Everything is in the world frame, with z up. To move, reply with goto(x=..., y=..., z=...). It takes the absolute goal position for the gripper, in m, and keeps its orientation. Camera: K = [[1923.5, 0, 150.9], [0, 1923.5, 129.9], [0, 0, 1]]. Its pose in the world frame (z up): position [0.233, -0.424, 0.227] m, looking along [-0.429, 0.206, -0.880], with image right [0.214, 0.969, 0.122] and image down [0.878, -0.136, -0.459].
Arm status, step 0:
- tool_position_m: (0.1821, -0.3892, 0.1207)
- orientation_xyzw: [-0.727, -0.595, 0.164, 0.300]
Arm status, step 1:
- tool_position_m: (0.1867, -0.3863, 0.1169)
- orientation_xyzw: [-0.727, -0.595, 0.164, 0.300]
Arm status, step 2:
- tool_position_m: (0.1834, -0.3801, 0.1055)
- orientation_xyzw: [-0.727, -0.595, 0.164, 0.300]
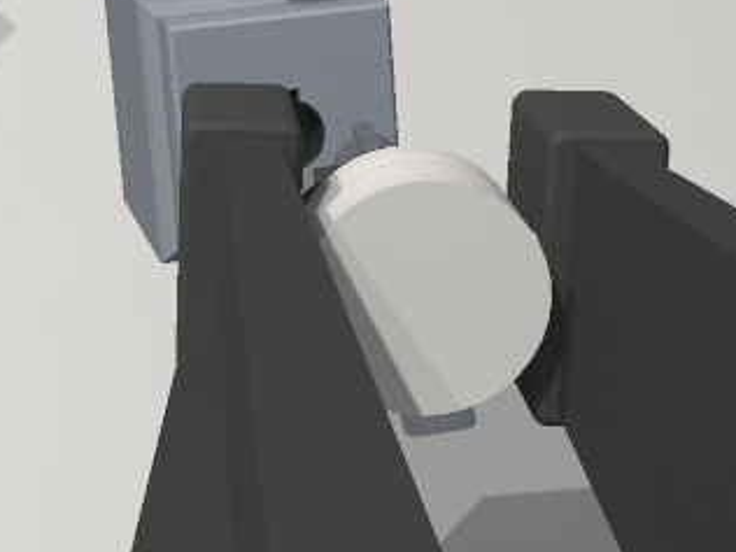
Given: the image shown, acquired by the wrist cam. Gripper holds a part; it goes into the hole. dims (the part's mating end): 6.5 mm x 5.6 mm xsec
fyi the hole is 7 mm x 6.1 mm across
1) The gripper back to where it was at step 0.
goto(x=0.1821, y=-0.3892, z=0.1207)
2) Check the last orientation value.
[-0.727, -0.595, 0.164, 0.300]
